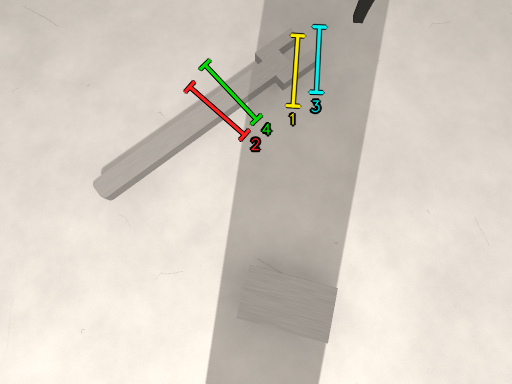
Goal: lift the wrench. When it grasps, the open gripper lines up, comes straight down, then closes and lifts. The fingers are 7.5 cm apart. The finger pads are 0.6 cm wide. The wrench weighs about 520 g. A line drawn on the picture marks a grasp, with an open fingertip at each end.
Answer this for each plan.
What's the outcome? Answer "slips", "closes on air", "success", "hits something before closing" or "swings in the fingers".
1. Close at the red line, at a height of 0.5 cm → success
